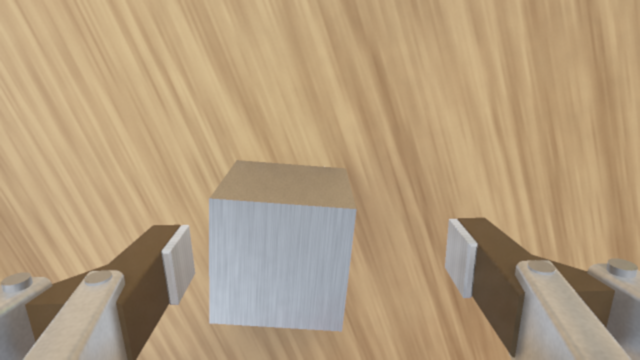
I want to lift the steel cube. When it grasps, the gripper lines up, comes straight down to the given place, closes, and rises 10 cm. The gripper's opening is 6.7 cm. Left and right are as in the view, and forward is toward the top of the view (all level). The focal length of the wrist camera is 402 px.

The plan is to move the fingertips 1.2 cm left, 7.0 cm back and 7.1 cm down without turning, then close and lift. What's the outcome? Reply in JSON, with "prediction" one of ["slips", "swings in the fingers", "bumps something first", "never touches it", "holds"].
{"prediction": "slips"}
